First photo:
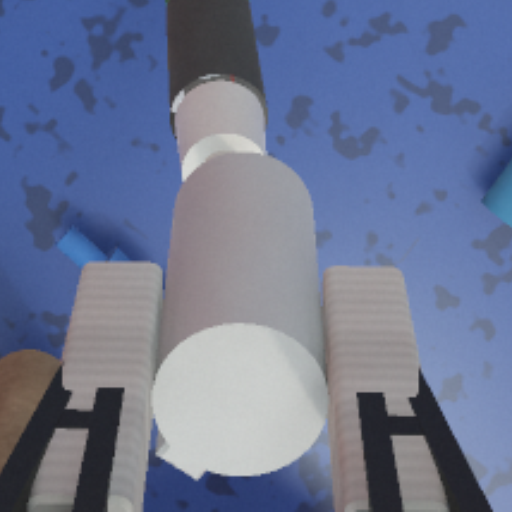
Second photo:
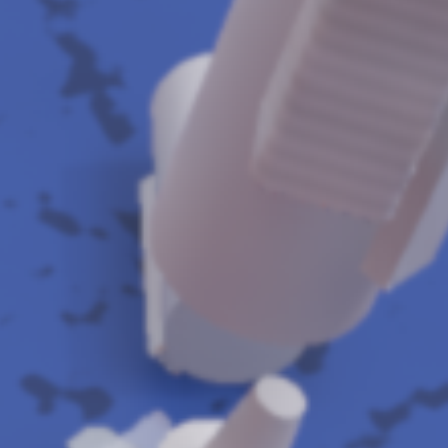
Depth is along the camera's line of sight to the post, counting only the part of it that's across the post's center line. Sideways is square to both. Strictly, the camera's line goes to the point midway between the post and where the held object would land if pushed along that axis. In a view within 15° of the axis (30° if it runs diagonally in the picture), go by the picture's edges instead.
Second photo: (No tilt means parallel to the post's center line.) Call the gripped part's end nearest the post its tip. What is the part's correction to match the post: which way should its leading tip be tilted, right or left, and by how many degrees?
Left, 4 degrees

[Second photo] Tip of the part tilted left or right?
Right

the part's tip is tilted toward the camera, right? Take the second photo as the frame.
no

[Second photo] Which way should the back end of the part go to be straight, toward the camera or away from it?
Away from the camera, by 6°.

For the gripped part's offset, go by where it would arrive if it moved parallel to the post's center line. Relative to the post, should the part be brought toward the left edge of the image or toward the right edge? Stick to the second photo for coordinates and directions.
It should be brought toward the right edge.
